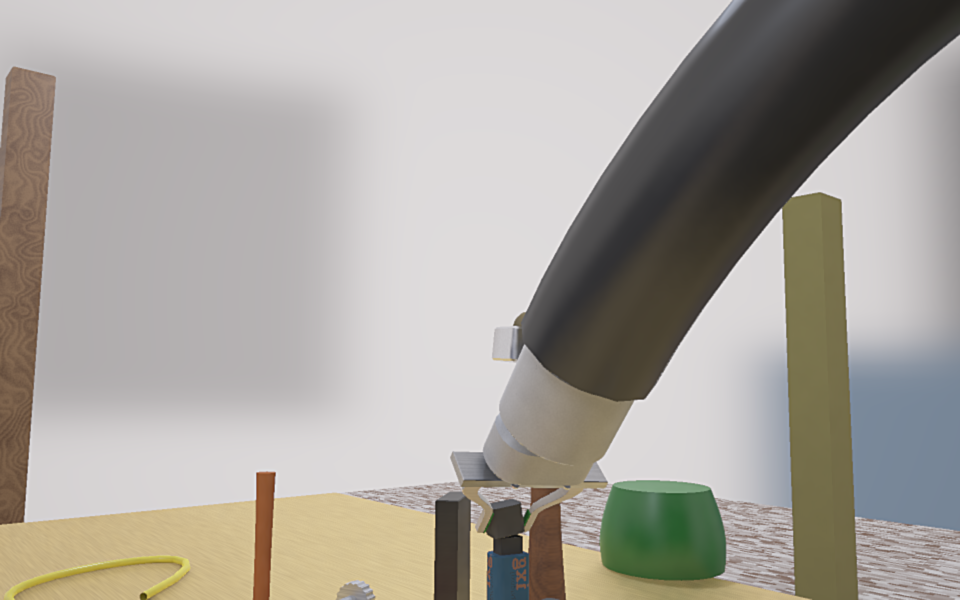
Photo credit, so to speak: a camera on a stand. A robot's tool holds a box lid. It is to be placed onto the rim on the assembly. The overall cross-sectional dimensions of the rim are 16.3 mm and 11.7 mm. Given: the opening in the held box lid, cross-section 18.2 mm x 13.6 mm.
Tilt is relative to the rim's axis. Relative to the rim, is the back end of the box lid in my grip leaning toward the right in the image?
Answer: No
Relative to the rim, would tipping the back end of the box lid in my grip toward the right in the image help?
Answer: Yes
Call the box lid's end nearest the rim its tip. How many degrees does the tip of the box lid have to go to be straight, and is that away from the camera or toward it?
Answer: 4°, toward the camera
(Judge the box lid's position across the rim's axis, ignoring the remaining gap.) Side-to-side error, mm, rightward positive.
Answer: -1.5 mm
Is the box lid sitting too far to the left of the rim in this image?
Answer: Yes
